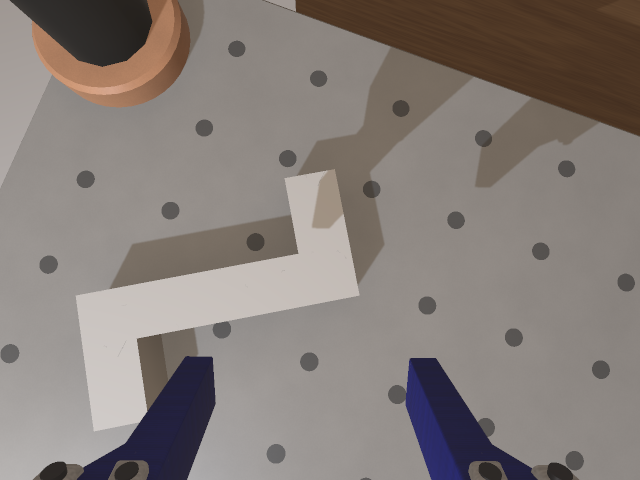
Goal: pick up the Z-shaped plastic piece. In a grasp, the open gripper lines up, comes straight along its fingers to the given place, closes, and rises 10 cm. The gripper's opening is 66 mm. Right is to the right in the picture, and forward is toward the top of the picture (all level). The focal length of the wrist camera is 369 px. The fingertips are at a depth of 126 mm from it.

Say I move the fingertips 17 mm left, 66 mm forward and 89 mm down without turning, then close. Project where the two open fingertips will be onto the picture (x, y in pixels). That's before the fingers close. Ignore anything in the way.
(228, 223) and (339, 225)

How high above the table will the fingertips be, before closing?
13 mm

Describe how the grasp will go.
A finger hits the Z-shaped plastic piece on the way in.

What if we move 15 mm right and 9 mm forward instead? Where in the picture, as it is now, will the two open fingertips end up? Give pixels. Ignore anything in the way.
(259, 354) and (449, 356)

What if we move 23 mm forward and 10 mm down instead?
(222, 311) and (399, 312)

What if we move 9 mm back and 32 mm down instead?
(233, 380) and (388, 381)

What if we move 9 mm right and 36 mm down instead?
(256, 357) and (406, 358)
